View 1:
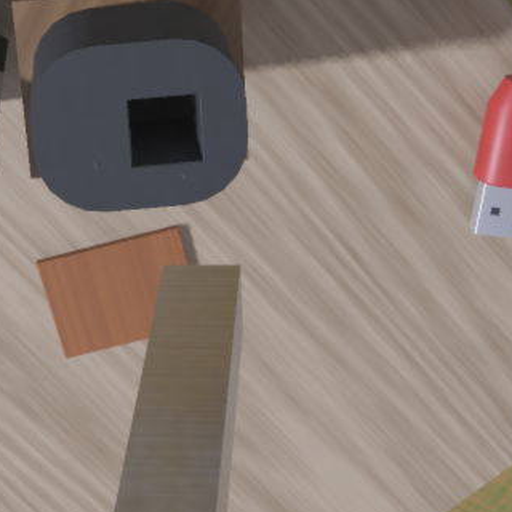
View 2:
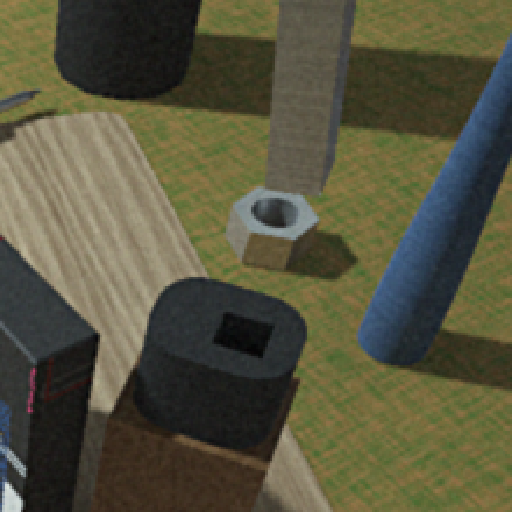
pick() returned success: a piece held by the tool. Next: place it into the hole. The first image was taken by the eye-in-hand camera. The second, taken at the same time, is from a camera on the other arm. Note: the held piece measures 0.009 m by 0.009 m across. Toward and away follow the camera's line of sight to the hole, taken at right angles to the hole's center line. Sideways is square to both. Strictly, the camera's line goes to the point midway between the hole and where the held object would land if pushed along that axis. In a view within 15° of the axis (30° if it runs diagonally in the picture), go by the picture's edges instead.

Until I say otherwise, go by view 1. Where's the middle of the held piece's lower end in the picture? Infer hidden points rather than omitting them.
[203, 295]

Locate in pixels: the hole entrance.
[165, 130]

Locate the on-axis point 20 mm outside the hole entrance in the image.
[175, 180]

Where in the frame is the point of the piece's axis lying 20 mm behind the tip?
[190, 388]

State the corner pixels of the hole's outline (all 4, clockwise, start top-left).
[127, 100], [199, 94], [203, 161], [133, 167]

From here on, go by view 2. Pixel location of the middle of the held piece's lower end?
[299, 179]

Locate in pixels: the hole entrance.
[244, 334]

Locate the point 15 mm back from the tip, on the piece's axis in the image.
[307, 99]

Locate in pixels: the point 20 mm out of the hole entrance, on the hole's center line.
[268, 257]

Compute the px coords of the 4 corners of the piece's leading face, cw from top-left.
[282, 162], [328, 168], [316, 197], [269, 190]

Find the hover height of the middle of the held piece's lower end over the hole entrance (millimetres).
42

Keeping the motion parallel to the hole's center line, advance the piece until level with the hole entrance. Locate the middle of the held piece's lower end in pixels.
[242, 356]

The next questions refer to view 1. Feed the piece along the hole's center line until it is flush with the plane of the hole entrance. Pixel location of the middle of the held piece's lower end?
[177, 170]

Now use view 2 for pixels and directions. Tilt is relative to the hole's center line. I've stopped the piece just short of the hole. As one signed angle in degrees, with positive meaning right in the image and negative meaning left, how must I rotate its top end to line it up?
10°

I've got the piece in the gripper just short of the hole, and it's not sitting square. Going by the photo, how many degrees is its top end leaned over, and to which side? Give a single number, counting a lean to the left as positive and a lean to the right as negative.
10°

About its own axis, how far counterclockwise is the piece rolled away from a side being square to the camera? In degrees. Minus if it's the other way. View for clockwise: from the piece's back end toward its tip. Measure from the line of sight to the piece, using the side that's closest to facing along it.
-11

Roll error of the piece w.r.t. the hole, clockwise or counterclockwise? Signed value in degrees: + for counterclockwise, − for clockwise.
-1

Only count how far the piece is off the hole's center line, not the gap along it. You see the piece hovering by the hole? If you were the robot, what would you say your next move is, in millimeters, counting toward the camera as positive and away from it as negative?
-6 mm

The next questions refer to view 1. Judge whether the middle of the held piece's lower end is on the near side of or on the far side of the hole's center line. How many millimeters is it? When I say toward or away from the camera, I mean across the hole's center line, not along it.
6 mm to the far side

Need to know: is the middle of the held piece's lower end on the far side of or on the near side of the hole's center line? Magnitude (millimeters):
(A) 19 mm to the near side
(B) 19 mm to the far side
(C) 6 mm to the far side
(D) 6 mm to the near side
C

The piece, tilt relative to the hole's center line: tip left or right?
Right

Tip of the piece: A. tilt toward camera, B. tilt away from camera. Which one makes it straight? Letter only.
B

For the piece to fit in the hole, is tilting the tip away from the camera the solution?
Yes
